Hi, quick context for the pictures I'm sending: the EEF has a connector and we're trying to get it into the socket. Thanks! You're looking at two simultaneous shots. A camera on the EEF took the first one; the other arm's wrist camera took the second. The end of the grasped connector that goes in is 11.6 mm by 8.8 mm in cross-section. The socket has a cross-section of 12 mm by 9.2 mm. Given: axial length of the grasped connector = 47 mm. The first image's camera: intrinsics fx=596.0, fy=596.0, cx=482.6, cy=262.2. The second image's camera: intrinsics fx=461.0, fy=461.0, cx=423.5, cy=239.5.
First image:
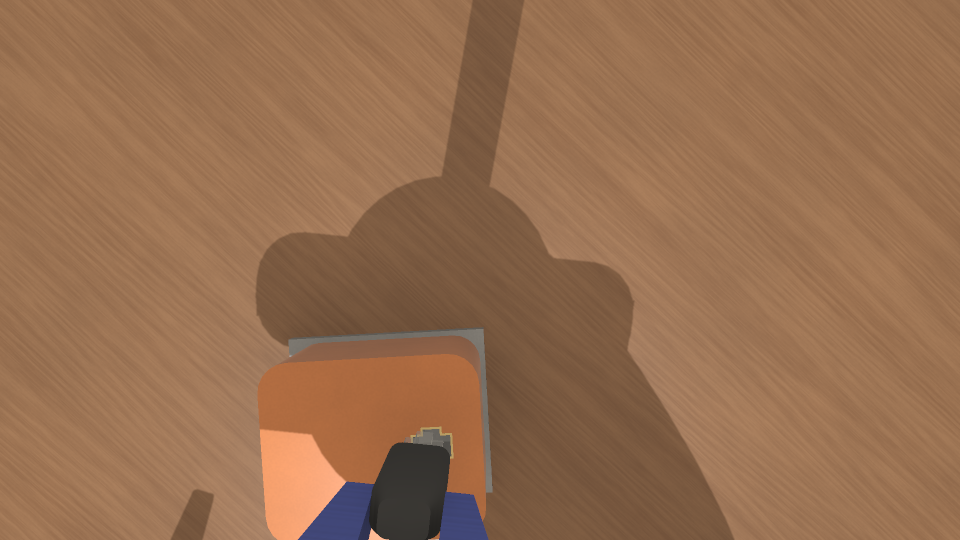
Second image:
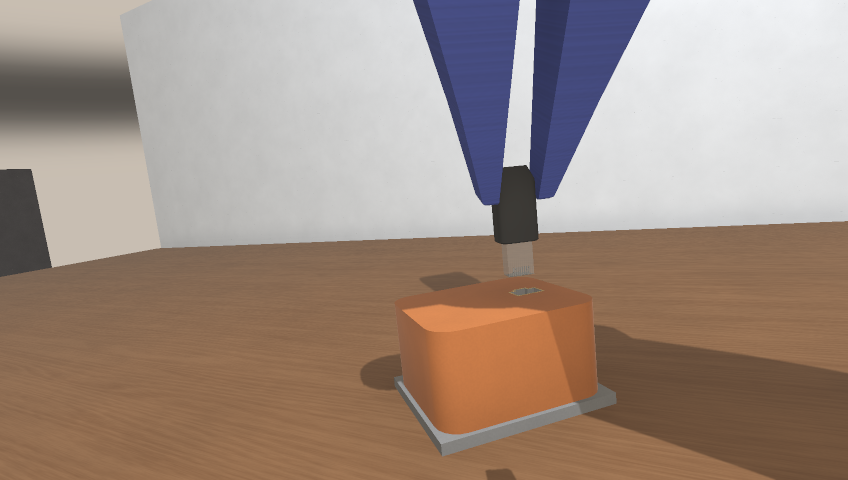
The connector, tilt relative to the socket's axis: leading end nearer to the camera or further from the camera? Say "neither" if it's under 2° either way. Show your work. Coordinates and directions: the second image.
If it were straight, the connector would be seen about 78° from end-on
It's seen about 78° from end-on
Its tail end leans 78 - 78 = 0°
=> neither
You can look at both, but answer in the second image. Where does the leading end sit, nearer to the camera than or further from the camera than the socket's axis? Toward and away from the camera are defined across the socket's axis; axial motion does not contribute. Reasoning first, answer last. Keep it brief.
The second image: leading end at (518,274), socket at (526,291)
The first image: leading end at (423,449), socket at (432,446)
Let g be the gap along the axis, d the offset away from the second image's camera, and s the offset to the right in the second image
s ≈ -2.6 mm
In the second image it looks 7.7 mm out along the axis: 0.97 g + 0.25 d = 7.7
In the first image it looks 1.3 mm out along the axis: 0.34 g - 0.92 d + 0.2 s = 1.3
Solving: g = 7.7 mm, d = 0.9 mm
=> Further
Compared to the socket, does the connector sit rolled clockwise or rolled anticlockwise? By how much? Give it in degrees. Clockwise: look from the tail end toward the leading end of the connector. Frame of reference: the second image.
9° clockwise
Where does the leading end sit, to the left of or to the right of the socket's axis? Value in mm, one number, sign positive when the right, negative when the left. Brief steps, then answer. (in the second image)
Leading end at (518,274), socket at (526,291)
Gap along the axis ≈ 7.8 mm
Pushed straight in, it lands at (520,291)
Its miss has a component of 5.9 px to the left
Scale that way ≈ 2.3 px/mm
Offset = 5.9 / 2.3 = 2.6 mm
=> -2.6
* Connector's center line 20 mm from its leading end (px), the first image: (416,474)
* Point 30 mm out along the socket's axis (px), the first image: (422,484)
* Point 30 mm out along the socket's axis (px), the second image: (520,224)
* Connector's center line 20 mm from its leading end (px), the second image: (515,229)
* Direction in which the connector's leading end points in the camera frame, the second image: [0.10, 0.99, 0.12]
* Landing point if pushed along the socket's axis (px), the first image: (426,440)
